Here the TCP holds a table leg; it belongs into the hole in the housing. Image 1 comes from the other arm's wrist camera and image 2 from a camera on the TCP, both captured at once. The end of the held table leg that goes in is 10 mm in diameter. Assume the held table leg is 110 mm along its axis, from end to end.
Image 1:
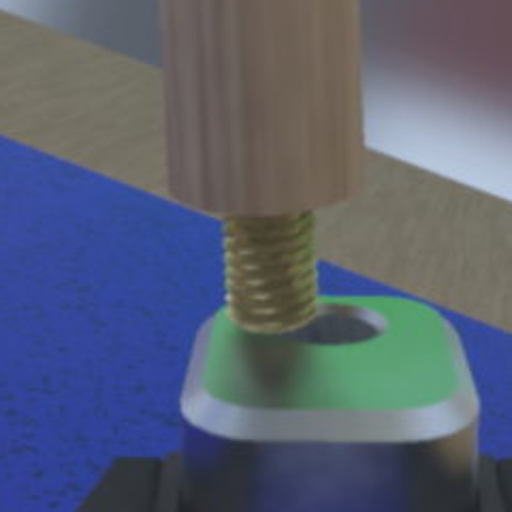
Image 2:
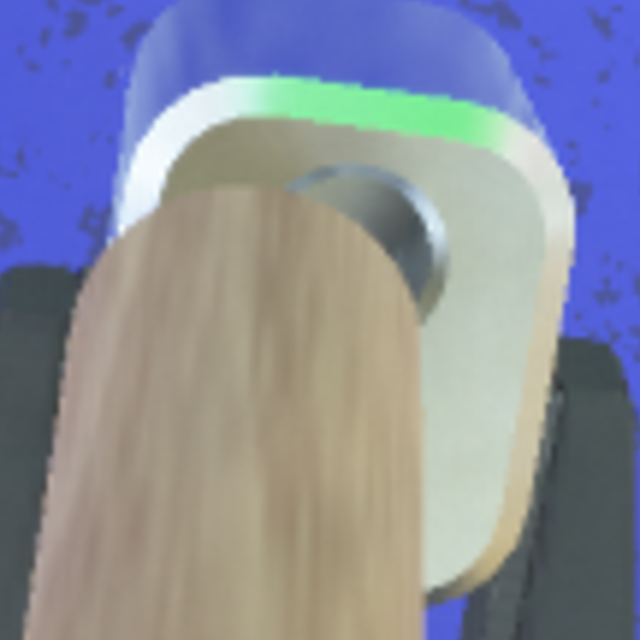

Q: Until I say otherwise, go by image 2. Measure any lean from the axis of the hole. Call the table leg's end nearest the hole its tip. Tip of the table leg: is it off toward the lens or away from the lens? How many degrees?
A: Toward the lens, 4°

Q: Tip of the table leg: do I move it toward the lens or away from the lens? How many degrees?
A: Away from the lens, 4°

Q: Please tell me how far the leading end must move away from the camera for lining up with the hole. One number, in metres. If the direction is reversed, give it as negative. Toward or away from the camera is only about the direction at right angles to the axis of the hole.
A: 0.0011

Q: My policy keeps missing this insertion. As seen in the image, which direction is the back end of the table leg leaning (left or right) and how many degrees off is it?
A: Left, 4 degrees

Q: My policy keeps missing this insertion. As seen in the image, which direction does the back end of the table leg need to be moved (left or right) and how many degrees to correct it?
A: Right, 4 degrees
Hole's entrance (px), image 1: (330, 323)
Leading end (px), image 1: (273, 314)
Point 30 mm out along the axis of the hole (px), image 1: (332, 46)
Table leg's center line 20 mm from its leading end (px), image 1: (265, 135)
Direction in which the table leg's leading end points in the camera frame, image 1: [0.03, 0.96, 0.28]
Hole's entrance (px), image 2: (349, 260)
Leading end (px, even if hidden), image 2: (252, 262)
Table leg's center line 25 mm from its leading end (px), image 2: (240, 417)
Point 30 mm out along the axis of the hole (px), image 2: (378, 405)
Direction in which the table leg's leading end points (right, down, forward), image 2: [0.05, -0.31, 0.95]
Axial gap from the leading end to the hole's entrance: 0.0013 m
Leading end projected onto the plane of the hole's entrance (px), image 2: (251, 257)
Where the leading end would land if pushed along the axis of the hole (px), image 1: (273, 325)
